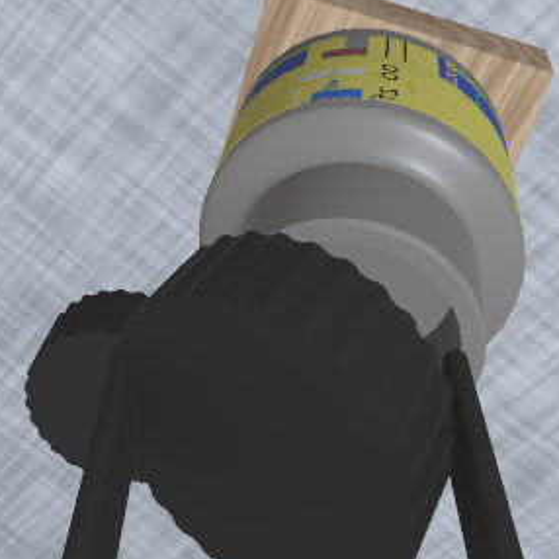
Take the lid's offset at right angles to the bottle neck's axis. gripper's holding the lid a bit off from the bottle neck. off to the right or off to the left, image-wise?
to the left
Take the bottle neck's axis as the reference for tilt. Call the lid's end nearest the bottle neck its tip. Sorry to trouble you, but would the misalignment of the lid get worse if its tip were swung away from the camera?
No
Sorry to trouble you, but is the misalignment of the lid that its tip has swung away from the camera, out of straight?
No
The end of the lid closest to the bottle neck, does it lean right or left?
It leans right.
